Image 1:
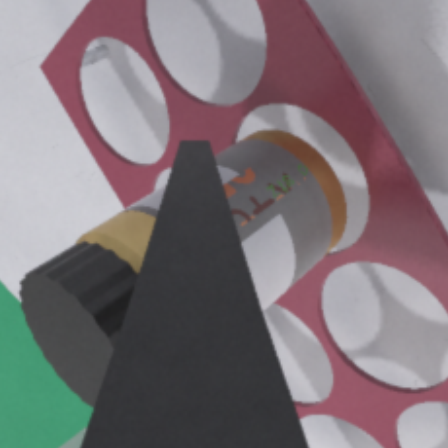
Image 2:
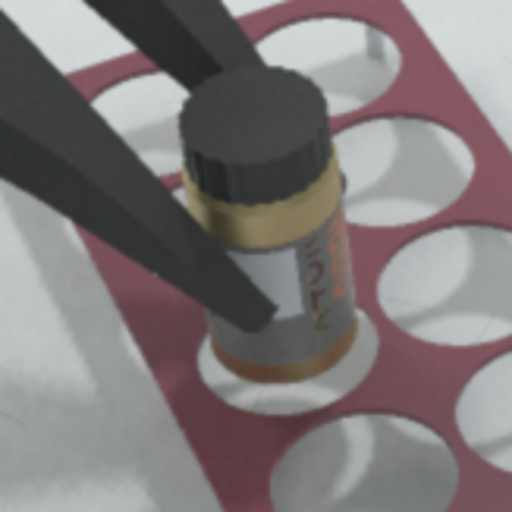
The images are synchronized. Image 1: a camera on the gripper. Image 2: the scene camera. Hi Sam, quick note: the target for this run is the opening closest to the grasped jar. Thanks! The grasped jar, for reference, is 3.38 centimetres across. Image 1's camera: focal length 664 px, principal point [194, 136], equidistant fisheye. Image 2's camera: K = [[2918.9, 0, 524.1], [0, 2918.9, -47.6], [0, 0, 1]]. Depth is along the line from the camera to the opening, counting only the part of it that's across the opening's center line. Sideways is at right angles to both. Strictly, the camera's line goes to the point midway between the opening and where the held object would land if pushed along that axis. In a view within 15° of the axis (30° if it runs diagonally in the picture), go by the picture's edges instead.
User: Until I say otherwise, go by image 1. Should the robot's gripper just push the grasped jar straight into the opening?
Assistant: Yes. It's lined up and straight, so push it straight in.
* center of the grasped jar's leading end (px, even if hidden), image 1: [291, 191]
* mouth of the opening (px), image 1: [295, 183]
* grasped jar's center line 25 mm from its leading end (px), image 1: [224, 240]
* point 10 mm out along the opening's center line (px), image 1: [270, 201]
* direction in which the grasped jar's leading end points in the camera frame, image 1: [0.67, -0.37, 0.64]
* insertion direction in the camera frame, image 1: [0.67, -0.38, 0.64]
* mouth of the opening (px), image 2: [288, 347]
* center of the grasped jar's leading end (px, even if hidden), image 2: [284, 336]
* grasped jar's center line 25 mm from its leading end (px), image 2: [273, 257]
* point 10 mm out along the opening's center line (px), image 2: [283, 316]
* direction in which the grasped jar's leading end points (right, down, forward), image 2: [0.05, 0.78, 0.62]
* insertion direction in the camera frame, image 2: [0.06, 0.78, 0.62]
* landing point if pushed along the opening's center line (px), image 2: [285, 344]
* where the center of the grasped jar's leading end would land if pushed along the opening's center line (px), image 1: [297, 186]
